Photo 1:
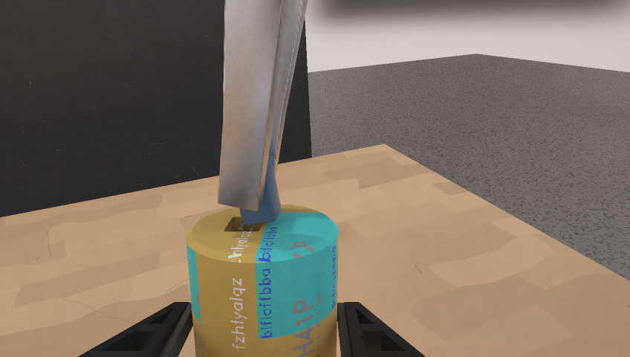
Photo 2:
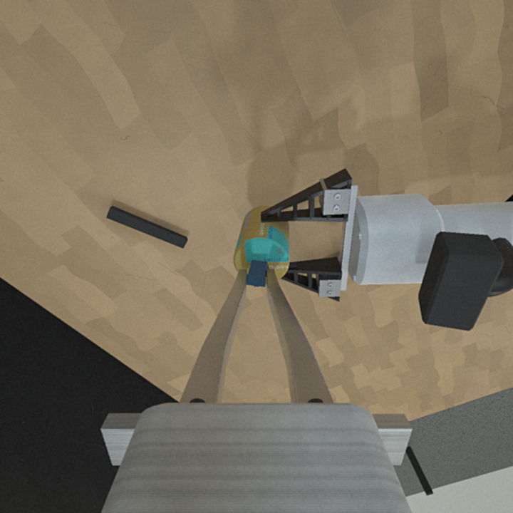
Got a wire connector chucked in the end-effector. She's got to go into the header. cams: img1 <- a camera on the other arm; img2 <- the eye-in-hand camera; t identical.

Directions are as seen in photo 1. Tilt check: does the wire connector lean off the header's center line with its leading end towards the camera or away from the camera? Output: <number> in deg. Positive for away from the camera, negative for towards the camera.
-8

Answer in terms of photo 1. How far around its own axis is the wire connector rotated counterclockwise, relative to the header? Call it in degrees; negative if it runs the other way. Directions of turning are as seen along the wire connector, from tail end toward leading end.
-4

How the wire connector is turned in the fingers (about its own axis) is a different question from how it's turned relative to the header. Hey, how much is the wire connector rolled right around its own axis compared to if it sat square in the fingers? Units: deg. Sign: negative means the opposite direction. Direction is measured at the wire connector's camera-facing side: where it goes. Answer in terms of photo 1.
+2

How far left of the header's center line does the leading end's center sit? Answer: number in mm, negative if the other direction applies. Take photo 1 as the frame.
-4.8
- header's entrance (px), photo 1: x=245, y=223
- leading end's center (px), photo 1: x=263, y=218
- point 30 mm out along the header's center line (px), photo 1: x=240, y=108
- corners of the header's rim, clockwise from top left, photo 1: x=232, y=216, x=264, y=216, x=259, y=231, x=222, y=231
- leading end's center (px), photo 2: x=259, y=264
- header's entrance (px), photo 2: x=260, y=269
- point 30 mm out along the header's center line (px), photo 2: x=256, y=297
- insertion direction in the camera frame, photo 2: [0.09, -0.56, 0.82]
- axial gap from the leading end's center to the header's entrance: 1.3 mm
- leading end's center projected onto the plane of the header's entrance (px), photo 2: x=259, y=263
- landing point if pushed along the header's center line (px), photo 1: x=263, y=223

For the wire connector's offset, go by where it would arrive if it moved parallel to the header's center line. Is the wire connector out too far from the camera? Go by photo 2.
No

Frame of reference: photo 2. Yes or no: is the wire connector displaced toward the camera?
Yes
